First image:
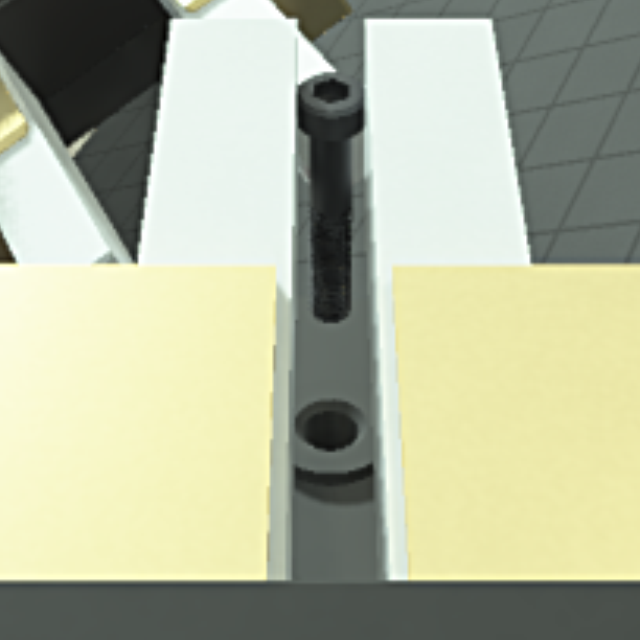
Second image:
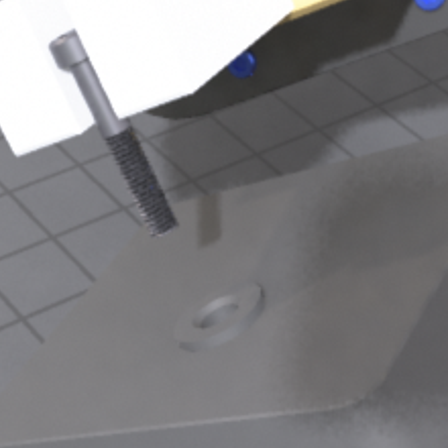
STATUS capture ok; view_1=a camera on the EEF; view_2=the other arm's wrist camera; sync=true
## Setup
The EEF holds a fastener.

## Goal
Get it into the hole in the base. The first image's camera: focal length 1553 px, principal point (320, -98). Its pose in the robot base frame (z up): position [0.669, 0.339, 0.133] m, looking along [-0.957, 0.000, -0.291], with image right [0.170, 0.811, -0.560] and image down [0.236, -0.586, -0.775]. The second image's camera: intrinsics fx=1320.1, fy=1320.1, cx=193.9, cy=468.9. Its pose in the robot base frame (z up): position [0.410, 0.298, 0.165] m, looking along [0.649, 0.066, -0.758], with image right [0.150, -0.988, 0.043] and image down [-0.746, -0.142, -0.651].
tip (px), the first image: (330, 309)
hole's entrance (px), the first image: (330, 424)
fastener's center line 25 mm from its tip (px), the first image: (331, 99)
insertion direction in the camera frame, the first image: [0.00, 0.91, 0.41]
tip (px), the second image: (165, 231)
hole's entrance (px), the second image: (216, 311)
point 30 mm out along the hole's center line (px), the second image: (100, 108)
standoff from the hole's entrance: 13.2 mm
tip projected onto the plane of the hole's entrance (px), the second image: (213, 316)
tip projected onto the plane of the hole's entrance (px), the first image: (330, 417)

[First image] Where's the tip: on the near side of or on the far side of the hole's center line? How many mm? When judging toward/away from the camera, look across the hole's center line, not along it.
far side, 1.0 mm

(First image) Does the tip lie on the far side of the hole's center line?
yes

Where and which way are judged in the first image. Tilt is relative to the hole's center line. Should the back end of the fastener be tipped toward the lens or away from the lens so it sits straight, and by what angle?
Away from the lens, 7.1°

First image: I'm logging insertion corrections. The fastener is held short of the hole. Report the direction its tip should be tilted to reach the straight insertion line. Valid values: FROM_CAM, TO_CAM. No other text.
TO_CAM

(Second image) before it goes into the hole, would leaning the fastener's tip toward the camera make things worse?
yes

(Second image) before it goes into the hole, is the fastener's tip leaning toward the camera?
yes
